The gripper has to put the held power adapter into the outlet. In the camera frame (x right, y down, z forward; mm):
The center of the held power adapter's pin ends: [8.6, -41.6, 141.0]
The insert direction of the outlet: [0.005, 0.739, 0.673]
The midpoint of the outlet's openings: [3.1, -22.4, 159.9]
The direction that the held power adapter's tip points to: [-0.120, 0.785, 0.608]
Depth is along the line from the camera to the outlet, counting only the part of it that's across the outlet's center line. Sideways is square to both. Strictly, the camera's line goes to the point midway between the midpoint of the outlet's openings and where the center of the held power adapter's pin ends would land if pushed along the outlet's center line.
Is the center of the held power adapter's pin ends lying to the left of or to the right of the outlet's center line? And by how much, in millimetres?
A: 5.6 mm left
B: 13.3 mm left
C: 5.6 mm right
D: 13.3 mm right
C

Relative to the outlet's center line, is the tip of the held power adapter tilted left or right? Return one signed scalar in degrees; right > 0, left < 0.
-7

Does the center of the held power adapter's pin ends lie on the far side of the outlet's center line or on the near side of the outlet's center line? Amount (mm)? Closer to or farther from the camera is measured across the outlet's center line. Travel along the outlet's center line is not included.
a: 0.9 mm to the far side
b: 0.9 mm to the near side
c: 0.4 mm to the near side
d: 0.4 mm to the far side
b

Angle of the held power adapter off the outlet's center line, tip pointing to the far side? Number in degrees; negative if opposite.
-5
